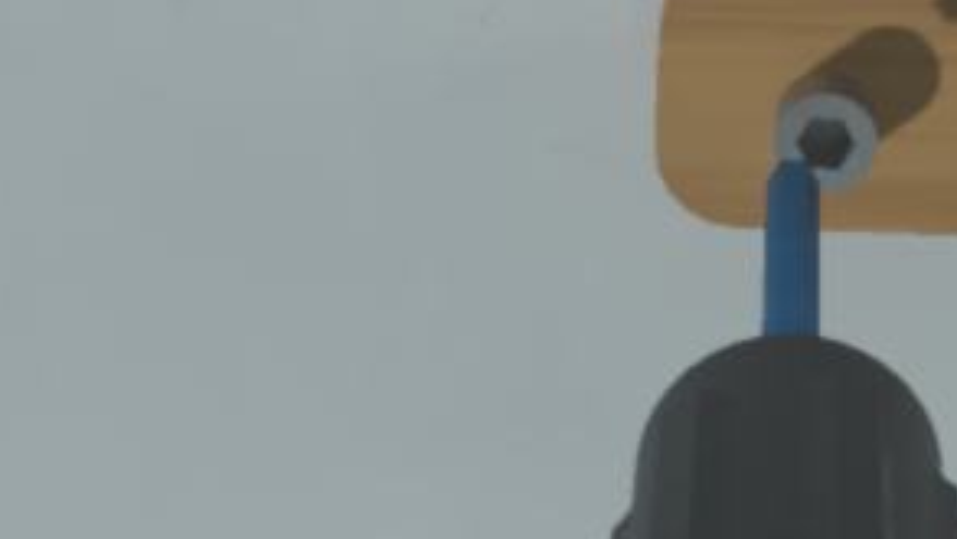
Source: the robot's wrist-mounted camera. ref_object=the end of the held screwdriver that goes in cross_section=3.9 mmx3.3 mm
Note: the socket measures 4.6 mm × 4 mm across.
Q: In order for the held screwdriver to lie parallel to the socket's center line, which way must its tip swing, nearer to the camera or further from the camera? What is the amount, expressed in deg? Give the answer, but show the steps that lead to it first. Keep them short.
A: If it were straight, the held screwdriver would be seen about 20° from end-on
It's seen about 21° from end-on
Its back end leans 21 - 20 = 1° further from the camera, so its tip points nearer to the camera
Answer: 1 deg further
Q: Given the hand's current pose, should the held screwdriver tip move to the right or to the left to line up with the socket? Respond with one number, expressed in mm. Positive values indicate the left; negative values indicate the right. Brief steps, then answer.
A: Tip at (792, 181), socket at (825, 143)
Gap along the axis ≈ 8.4 mm
Pushed straight in, it lands at (792, 142)
Its miss has a component of 32.9 px to the left
Scale that way ≈ 13.23 px/mm
Offset = 32.9 / 13.23 = 2.5 mm
Answer: -2.5
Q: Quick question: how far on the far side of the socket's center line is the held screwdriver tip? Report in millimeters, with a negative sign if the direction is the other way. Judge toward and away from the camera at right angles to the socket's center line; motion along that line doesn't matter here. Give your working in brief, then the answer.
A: Tip at (792, 181), socket at (825, 143)
Gap along the axis ≈ 8.4 mm
Pushed straight in, it lands at (792, 142)
Its miss has a component of 1.7 px nearer to the camera
Scale that way ≈ 12.57 px/mm
Offset = 1.7 / 12.57 = 0.1 mm
Answer: -0.1
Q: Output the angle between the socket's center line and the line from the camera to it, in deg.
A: 19
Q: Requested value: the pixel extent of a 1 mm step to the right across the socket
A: 13.2
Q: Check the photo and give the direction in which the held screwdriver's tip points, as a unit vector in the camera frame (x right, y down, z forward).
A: [-0.02, -0.23, 0.97]
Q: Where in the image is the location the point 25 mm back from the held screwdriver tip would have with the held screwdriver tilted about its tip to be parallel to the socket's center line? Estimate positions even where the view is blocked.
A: (792, 310)
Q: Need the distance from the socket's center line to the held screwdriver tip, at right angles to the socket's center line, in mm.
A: 2.5
